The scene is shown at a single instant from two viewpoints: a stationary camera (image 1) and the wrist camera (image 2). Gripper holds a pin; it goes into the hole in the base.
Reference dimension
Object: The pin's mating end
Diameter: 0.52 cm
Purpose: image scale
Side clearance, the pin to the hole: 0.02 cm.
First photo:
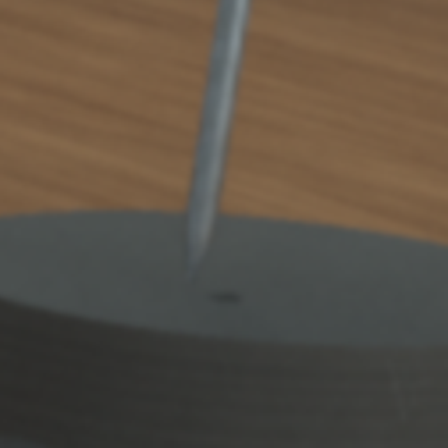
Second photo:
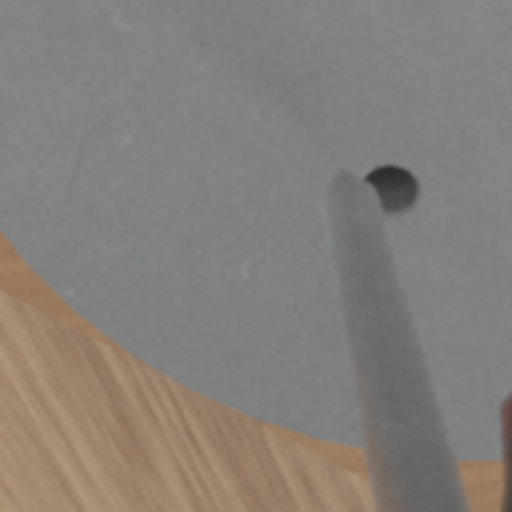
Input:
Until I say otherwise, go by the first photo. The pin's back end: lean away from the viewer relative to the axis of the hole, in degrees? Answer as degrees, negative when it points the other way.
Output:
16
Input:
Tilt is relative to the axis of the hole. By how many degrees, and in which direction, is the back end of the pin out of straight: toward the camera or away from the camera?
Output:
16°, away from the camera
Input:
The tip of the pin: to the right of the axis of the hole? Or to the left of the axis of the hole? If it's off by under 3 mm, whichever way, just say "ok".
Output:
left
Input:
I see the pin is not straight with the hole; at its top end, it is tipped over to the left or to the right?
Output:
It is tipped to the right.
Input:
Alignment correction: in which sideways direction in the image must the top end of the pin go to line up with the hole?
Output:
Left
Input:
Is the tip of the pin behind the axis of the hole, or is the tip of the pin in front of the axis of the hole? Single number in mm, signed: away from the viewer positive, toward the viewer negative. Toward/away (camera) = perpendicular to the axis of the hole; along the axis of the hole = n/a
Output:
1.8
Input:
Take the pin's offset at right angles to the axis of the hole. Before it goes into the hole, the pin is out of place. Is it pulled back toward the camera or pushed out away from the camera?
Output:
Pushed out
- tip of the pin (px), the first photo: (191,283)
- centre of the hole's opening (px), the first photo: (223,296)
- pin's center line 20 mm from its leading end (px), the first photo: (210,163)
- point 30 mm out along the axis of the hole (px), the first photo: (236,116)
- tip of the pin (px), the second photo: (341,171)
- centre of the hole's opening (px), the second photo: (389,191)
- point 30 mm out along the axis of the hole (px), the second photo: (374,437)
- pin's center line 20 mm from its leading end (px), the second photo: (365,269)
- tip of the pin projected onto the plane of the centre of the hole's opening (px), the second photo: (343,162)
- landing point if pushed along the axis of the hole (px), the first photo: (191,291)
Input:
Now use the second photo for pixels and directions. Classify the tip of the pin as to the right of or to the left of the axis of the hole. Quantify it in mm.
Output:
4.6 mm left
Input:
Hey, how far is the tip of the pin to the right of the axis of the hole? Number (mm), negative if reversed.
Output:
-4.6
